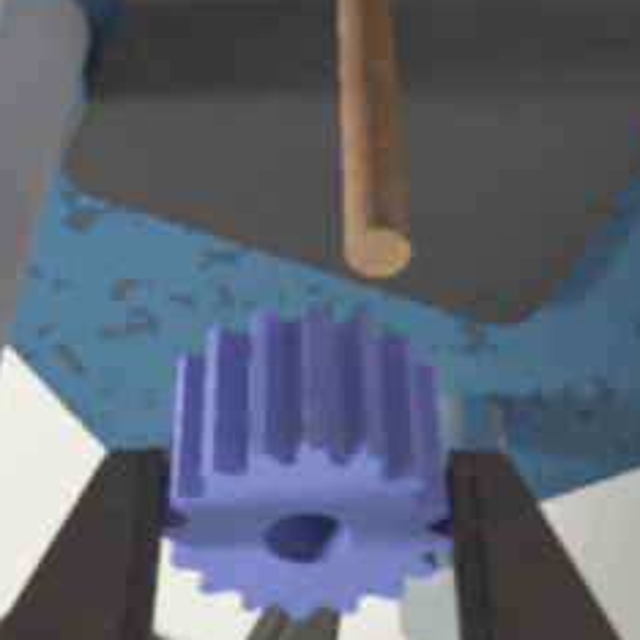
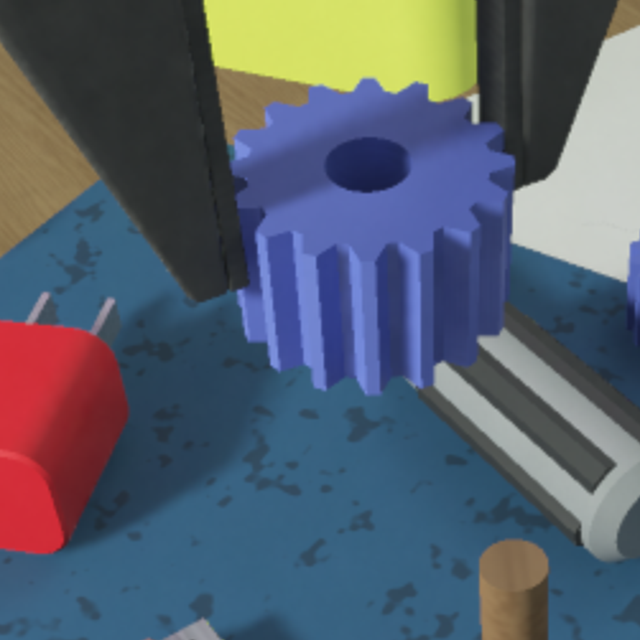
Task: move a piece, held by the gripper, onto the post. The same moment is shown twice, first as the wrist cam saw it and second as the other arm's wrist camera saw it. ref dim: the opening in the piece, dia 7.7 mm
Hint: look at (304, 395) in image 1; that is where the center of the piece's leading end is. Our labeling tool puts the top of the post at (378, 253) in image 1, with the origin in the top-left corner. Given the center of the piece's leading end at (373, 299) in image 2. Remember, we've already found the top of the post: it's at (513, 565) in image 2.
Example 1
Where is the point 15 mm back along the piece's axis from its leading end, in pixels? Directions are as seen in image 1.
(306, 531)
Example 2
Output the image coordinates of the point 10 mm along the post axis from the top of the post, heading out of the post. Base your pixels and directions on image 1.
(381, 314)
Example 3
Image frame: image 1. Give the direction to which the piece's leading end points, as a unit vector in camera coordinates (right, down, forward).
[0.00, -0.63, 0.78]
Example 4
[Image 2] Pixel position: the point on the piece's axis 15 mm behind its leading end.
(368, 171)
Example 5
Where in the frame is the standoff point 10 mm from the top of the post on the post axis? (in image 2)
(512, 499)
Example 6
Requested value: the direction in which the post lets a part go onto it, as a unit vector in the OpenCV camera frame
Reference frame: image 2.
[0.08, 0.68, 0.73]
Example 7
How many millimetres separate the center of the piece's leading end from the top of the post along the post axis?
32 mm
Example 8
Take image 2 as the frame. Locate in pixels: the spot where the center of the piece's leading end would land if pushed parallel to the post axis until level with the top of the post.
(396, 529)
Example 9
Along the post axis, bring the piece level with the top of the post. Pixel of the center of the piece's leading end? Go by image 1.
(305, 181)
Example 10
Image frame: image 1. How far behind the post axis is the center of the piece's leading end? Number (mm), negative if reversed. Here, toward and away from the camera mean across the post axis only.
-11
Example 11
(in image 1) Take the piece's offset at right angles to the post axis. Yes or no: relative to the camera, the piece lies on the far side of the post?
No
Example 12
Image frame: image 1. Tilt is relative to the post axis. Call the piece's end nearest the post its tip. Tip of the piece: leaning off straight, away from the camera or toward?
Toward
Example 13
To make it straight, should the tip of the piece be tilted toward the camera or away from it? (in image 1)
The tip should be tilted 4° away from the camera.
